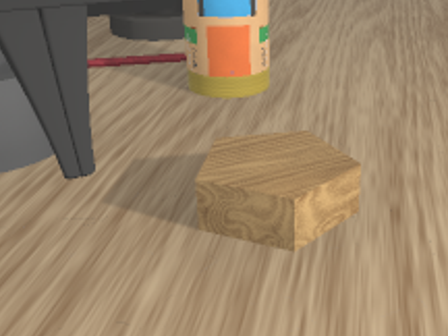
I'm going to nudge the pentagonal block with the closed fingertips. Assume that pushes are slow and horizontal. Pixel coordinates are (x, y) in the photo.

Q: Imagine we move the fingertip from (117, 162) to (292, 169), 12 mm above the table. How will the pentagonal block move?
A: It slides, and turns clockwise by about 40° (seen from above).

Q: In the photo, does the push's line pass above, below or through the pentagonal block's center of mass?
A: Above it

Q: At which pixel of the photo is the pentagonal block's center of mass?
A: (275, 184)

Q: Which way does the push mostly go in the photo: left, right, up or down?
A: right
